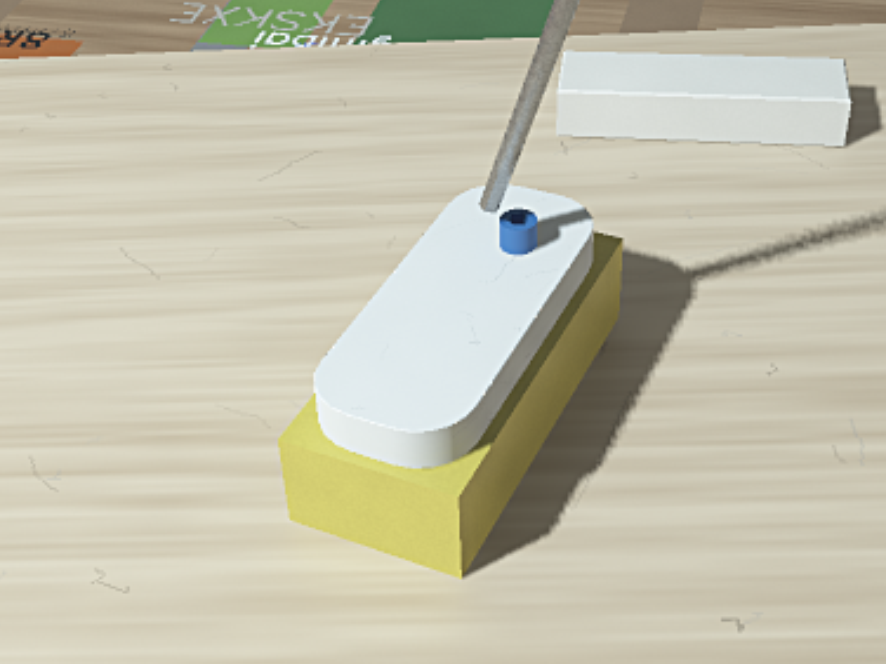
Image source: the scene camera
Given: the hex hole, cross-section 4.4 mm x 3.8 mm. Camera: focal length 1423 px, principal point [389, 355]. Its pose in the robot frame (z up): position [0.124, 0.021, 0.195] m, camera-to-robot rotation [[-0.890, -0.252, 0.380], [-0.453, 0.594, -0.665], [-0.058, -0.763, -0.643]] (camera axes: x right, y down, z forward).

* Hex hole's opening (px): [518, 219]
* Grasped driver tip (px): [488, 207]
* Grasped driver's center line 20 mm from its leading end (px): [519, 127]
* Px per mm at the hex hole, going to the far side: 3.0
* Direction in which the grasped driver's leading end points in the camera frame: [-0.23, 0.65, 0.72]
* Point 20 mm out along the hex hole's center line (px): [518, 130]
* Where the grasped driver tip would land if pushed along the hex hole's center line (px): [488, 222]
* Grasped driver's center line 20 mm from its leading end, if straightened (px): [487, 116]
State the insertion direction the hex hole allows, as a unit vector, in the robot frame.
[0.00, 0.00, -1.00]
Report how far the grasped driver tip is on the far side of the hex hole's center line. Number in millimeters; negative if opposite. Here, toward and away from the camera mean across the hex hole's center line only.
-0.8
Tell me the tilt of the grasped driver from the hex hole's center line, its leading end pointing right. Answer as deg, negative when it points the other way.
-17
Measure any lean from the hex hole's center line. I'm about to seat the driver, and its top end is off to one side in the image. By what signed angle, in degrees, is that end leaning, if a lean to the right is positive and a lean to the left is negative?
17°
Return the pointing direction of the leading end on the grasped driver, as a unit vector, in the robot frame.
[0.31, 0.01, -0.95]
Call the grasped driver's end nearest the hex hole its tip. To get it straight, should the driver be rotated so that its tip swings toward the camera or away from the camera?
Toward the camera
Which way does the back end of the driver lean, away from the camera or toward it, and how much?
Toward the camera, 7 degrees.
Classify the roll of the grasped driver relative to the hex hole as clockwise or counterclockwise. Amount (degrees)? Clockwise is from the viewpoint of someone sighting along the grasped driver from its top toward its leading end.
Can't tell exactly from this view: probably between 37° clockwise and 9° counterclockwise. A closer look or another angle would help.
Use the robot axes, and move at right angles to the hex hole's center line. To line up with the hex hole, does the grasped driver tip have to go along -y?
Yes
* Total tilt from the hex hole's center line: 18°
